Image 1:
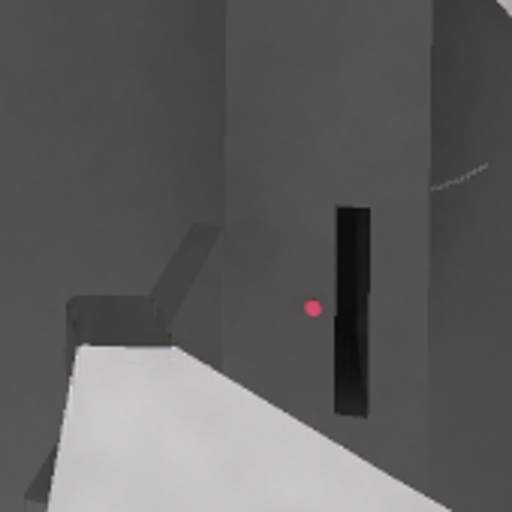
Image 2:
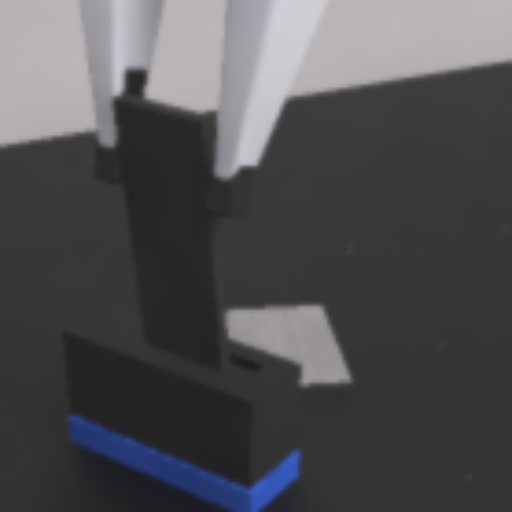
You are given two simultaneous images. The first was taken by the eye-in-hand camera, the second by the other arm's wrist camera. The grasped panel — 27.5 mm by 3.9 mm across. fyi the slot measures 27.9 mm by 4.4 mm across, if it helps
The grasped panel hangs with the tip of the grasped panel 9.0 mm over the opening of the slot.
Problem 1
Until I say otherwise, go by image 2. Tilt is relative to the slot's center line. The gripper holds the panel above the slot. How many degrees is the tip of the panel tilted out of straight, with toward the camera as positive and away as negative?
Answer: -6°
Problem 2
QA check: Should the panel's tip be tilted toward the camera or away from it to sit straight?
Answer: The tip should be tilted 6° toward the camera.
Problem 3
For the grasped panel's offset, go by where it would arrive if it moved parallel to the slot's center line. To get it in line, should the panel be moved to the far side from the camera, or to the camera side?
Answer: To the far side from the camera, 15.4 mm.
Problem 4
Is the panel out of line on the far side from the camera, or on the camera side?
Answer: On the camera side, 15.4 mm.
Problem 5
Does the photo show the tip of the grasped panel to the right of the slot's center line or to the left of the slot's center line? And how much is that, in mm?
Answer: 10.1 mm left
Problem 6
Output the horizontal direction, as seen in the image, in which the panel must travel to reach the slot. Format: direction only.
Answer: right
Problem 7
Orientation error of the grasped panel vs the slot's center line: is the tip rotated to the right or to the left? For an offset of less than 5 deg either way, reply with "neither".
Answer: neither
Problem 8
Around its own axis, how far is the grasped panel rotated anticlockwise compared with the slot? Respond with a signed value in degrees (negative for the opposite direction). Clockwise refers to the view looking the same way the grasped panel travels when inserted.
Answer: 0
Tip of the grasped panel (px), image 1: (207, 329)
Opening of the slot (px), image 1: (352, 311)
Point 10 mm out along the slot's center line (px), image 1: (356, 341)
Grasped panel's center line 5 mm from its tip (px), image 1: (200, 344)
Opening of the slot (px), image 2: (221, 354)
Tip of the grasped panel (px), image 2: (186, 354)
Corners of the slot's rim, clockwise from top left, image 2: (179, 344), (188, 338), (263, 365), (255, 371)
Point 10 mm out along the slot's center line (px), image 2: (221, 324)
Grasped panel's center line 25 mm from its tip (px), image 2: (178, 278)
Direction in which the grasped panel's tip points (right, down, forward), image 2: [0.06, 0.70, 0.71]
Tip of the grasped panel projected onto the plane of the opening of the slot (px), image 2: (187, 381)
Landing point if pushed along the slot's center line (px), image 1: (211, 303)
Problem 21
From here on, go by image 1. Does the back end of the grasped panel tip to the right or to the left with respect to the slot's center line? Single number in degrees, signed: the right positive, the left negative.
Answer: -7
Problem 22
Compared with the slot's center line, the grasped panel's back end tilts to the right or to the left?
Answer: Left
